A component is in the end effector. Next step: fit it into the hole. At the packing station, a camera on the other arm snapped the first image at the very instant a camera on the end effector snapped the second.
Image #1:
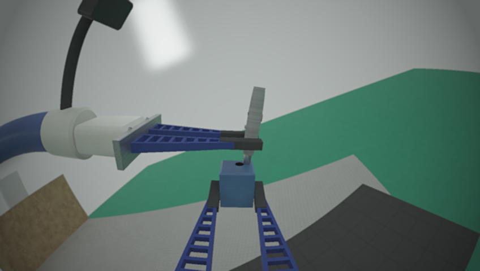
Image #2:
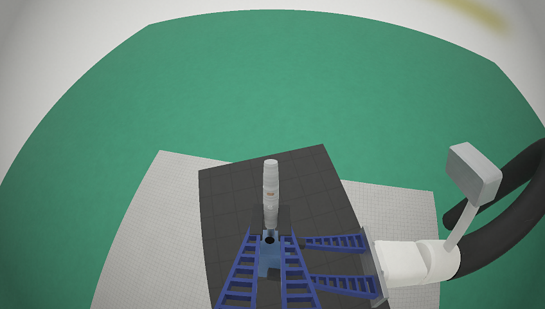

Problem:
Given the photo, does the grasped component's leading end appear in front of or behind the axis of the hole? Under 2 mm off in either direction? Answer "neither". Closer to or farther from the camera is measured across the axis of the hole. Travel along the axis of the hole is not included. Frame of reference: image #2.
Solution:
behind
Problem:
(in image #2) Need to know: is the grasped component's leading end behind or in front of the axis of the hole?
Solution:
behind
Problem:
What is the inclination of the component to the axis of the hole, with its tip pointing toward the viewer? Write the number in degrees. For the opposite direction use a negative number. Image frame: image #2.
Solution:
8
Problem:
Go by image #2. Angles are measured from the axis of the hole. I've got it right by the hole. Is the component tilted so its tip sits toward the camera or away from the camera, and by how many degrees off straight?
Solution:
Tip toward the camera, 8°
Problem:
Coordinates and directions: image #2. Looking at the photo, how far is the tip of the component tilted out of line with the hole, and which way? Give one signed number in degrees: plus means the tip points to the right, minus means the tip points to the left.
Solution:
2°
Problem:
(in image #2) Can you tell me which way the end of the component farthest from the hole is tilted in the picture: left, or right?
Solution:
Left
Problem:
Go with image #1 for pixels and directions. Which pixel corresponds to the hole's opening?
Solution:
x=239, y=164
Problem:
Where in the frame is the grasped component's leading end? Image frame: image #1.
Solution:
x=246, y=163
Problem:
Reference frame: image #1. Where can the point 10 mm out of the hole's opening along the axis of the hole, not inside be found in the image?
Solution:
x=239, y=153
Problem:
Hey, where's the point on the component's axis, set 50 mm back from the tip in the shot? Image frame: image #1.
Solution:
x=256, y=104
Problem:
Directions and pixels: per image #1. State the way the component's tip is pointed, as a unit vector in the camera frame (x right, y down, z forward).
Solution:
[-0.15, 0.96, 0.25]
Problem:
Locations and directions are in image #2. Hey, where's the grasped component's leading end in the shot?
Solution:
x=271, y=233
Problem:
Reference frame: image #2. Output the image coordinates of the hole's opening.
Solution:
x=269, y=240
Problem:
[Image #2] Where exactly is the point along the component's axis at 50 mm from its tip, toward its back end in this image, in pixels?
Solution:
x=270, y=179
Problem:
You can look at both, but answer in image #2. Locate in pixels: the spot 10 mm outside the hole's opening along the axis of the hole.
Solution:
x=270, y=232
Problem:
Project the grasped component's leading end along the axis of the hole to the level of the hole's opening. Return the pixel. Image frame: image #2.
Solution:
x=271, y=234
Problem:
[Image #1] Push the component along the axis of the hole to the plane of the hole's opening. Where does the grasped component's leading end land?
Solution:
x=246, y=164
